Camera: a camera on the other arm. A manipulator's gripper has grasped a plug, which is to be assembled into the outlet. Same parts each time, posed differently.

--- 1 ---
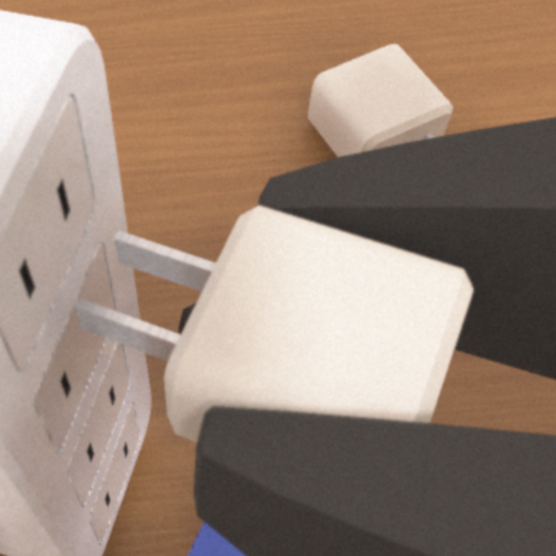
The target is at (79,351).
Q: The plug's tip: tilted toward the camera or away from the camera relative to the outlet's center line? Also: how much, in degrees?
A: away, 3°
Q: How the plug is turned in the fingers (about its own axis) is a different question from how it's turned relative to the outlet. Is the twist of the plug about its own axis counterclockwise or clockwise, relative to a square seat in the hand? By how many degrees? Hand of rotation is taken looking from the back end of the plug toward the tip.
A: counterclockwise, 9°
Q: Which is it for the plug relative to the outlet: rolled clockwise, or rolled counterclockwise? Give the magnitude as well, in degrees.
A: clockwise, 1°
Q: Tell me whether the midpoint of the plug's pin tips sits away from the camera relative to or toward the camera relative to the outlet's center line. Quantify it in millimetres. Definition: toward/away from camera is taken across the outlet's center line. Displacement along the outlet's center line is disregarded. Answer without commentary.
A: toward, 10.9 mm
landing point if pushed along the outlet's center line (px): (78,274)
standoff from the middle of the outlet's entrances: 3.1 mm

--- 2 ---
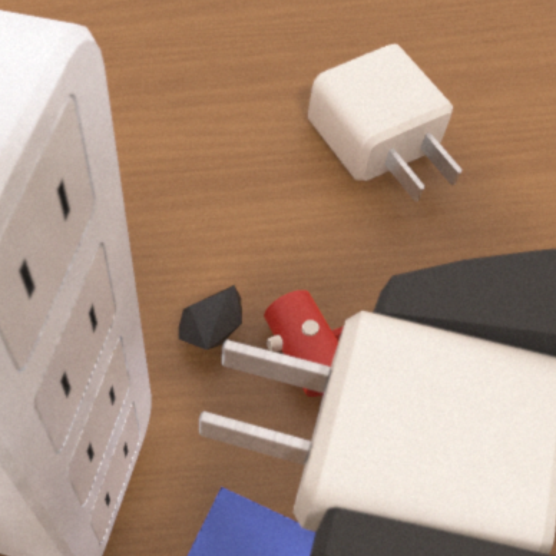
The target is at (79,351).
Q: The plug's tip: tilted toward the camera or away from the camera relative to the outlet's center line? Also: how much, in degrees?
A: 0°
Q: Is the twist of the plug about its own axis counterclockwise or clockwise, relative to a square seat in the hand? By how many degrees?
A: 0°
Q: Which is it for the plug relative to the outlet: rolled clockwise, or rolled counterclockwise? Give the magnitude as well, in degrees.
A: 0°
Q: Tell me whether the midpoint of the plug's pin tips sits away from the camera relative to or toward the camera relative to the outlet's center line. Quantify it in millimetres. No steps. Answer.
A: 0.0 mm
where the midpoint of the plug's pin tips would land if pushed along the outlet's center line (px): (79,351)
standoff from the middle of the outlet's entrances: 22.3 mm

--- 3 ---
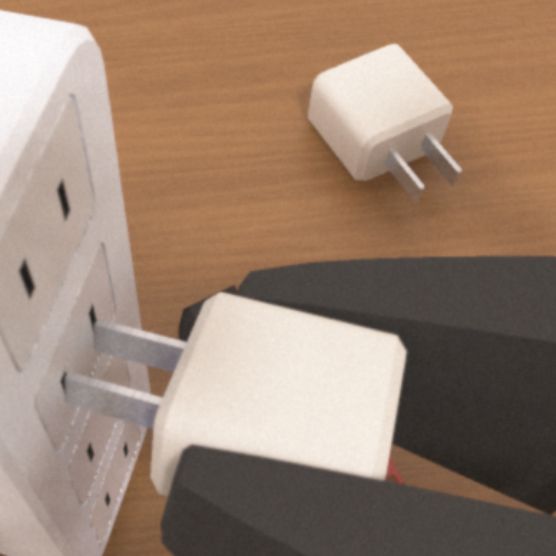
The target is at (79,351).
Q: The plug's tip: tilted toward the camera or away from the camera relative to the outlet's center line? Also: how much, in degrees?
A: 0°
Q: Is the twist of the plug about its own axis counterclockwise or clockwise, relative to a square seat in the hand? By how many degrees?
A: 0°
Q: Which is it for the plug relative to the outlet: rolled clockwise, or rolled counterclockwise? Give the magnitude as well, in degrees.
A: clockwise, 17°
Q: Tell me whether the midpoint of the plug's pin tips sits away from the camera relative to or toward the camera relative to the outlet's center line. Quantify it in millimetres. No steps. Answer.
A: away, 1.3 mm
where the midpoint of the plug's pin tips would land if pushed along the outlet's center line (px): (79,360)
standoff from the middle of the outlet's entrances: 0.1 mm
